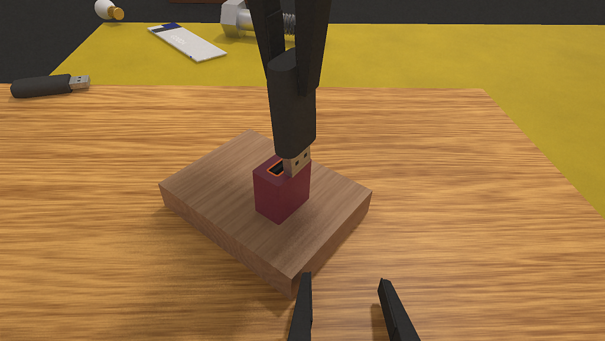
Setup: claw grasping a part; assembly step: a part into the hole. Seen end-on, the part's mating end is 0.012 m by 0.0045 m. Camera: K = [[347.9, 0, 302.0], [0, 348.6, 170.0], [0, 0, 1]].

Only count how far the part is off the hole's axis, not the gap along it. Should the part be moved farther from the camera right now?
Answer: Yes

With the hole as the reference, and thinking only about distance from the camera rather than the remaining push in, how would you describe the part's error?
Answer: Closer to the camera than the target

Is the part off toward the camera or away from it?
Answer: toward

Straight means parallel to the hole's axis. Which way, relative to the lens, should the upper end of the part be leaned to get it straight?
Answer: Away from the lens

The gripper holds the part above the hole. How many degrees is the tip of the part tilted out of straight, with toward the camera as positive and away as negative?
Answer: -5°

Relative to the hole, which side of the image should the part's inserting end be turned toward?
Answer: Left

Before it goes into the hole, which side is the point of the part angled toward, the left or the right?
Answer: It's angled toward the right.

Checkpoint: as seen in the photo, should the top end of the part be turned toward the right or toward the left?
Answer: right

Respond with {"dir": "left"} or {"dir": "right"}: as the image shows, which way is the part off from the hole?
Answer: {"dir": "right"}
